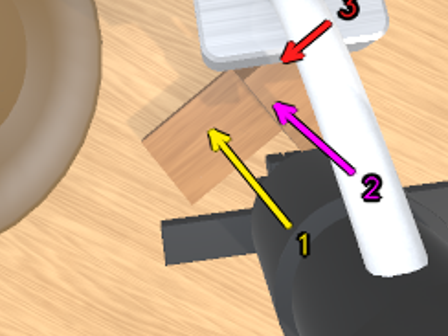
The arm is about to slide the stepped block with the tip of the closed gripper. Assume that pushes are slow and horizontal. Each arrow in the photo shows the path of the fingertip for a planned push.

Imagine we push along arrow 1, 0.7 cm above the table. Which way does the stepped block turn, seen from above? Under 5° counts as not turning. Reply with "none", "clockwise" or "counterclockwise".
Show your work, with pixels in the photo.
The push goes from (288, 225) to (212, 132).
In the photo, it goes mostly up.
The center of mass is at (268, 97). Projected to the push's height, it's at (262, 92).
The push's line passes left of the center of mass.
Pushing up, left of the center of mass, turns it clockwise.
Answer: clockwise
